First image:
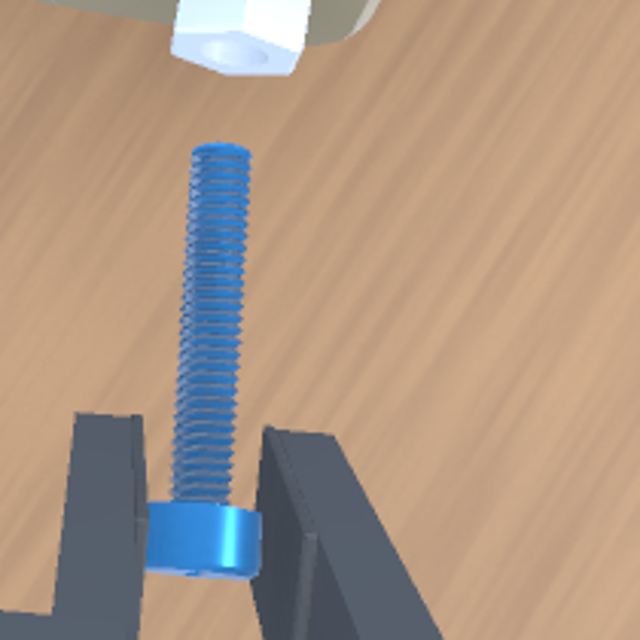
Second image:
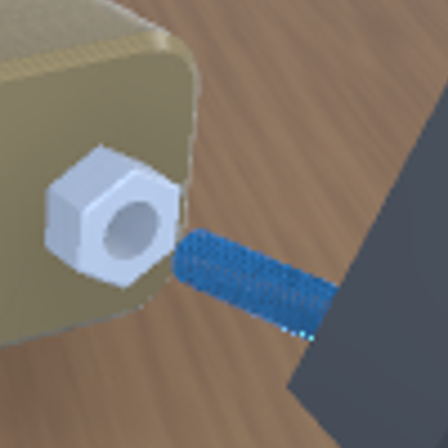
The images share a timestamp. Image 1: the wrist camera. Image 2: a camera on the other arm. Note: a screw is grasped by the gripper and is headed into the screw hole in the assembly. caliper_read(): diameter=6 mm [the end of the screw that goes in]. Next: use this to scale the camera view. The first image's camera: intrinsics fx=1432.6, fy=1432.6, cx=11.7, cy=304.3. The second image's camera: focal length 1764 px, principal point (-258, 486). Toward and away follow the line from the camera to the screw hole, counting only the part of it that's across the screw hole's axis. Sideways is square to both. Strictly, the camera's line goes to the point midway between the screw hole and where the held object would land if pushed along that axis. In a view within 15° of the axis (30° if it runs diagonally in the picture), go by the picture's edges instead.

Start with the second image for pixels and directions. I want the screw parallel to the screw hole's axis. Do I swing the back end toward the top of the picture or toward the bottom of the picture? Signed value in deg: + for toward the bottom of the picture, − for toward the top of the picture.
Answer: 7
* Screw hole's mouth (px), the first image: (234, 54)
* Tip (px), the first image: (221, 152)
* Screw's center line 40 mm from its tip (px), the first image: (195, 571)
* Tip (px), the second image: (192, 255)
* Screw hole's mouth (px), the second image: (131, 231)
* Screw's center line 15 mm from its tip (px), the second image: (297, 302)
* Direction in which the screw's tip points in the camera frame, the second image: [-0.47, -0.40, 0.79]
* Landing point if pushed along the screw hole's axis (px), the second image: (135, 216)
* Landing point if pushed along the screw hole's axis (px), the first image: (239, 49)
